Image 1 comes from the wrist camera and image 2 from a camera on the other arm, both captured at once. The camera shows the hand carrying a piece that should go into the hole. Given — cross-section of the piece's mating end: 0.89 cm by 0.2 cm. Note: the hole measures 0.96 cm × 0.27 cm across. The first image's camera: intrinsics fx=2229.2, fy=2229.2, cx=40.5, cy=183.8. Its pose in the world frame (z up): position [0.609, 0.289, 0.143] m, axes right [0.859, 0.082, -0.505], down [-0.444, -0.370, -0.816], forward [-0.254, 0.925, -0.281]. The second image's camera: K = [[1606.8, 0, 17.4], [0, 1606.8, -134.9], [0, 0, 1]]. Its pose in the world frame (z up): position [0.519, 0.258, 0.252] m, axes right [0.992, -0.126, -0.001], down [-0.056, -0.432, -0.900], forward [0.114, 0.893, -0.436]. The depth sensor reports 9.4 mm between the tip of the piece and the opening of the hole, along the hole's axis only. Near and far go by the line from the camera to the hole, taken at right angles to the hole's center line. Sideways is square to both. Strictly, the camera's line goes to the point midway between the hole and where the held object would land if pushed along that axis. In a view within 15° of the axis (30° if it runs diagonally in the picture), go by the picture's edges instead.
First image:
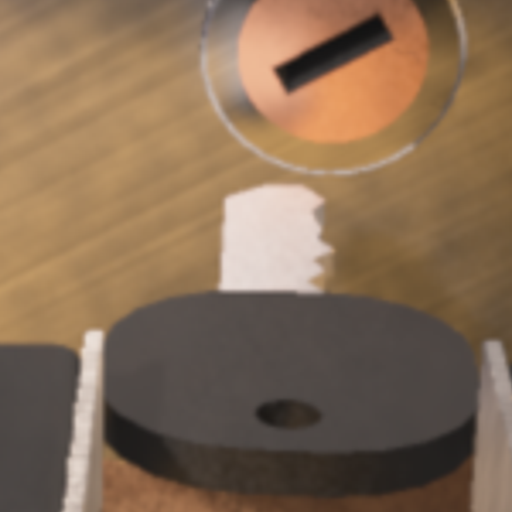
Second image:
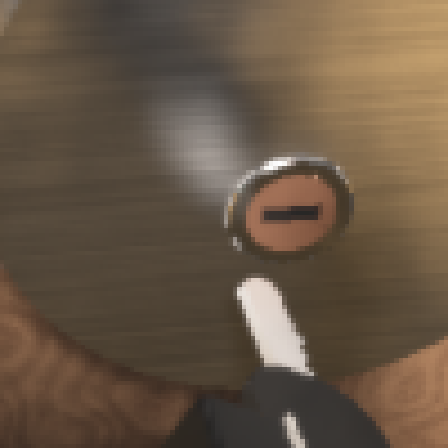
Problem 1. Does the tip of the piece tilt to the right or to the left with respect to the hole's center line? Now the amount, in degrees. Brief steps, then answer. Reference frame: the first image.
Tip at (284, 197)
30 mm back along its center line: (286, 362)
If it were straight, that would be at (293, 373)
The difference has a component of 5.6 px to the left
At about 15.67 px/mm, that's 5.6 / 15.67 = 0.4 mm
Its rear end leans asin(0.4 / 30) = 1° that way, so its tip points to the right
Answer: 1° right
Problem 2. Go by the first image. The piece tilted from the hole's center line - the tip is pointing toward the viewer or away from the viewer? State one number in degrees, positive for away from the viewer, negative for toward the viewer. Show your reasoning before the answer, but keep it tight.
If it were straight, the piece would be seen about 22° from end-on
It's seen about 21° from end-on
Its rear end leans 22 - 21 = 1° toward the viewer, so its tip points away from the viewer
Answer: 1
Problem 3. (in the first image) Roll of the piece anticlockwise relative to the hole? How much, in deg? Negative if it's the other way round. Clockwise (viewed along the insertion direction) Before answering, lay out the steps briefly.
Across its tip, its midline runs from (267, 197) to (302, 198)
Matched to the hole, that would run from (269, 205) to (299, 190)
So it's rolled about 30° clockwise
Answer: -30
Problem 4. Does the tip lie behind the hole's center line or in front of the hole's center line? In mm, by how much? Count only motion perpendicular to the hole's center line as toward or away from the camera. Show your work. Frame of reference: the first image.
The first image: tip at (284, 197), hole at (332, 53)
The second image: tip at (259, 283), hole at (291, 213)
Let g be the gap along the axis, d the offset away from the first image's camera, and s the offset to the right in the first image
s ≈ -4.6 mm
In the first image it looks 10.5 mm out along the axis: 0.32 g + 0.95 d + 0.04 s = 10.5
In the second image it looks 7.8 mm out along the axis: 0.66 g + 0.51 d + 0.55 s = 7.8
Solving: g = 9.4 mm, d = 8.1 mm
Answer: 8.1 mm behind
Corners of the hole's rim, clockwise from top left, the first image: (270, 67), (379, 11), (395, 40), (286, 95)
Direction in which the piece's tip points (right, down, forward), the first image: [0.10, -0.35, 0.93]
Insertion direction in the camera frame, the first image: [0.08, -0.37, 0.93]
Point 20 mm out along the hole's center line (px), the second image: (329, 297)
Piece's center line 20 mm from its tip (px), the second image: (295, 372)
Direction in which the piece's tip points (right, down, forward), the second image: [-0.13, -0.41, 0.91]
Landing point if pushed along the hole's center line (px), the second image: (244, 245)
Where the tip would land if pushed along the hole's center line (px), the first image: (282, 153)
